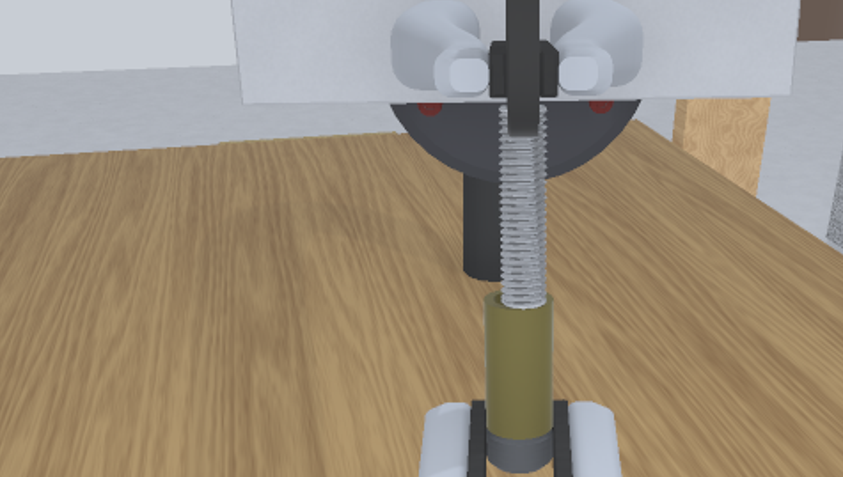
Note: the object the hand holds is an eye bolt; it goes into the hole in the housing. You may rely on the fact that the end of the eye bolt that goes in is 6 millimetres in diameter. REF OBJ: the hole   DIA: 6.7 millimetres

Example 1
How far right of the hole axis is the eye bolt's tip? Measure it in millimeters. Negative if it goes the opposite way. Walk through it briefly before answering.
Leading end at [523, 302], hole at [518, 298]
Gap along the axis ≈ 0.1 mm
Pushed straight in, it lands at [523, 303]
Its miss has a component of 5.3 px right
Scale that way ≈ 7.66 px/mm
Offset = 5.3 / 7.66 = 0.7 mm
Final answer: 0.7

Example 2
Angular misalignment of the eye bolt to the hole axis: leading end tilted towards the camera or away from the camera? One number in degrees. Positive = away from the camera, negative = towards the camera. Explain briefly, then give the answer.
If it were straight, the eye bolt would be seen about 72° from end-on
It's seen about 72° from end-on
Its tail end leans 72 - 72 = 0°
Final answer: 0

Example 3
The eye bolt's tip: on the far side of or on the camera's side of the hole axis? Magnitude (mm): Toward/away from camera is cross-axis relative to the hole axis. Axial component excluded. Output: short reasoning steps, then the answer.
Leading end at [523, 302], hole at [518, 298]
Gap along the axis ≈ 0.1 mm
Pushed straight in, it lands at [523, 303]
Its miss has a component of 4.9 px towards the camera
Scale that way ≈ 2.36 px/mm
Offset = 4.9 / 2.36 = 2.1 mm
Final answer: 2.1 mm to the camera's side
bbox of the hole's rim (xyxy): [493, 291, 543, 306]
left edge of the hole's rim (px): [493, 298]
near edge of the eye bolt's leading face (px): [523, 309]
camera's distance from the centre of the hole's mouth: 12.2 cm
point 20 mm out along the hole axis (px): [517, 145]
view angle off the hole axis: 72 degrees
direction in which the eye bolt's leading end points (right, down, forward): [0.02, 0.94, 0.35]
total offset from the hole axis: 2.2 mm
